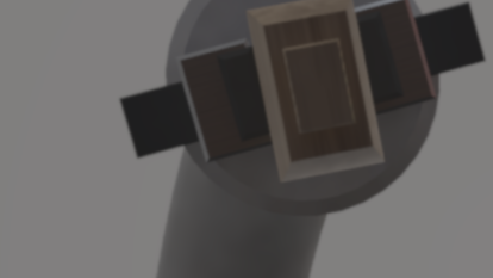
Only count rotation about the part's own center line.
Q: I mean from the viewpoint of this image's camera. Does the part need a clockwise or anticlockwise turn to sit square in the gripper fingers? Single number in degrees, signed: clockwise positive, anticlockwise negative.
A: -5
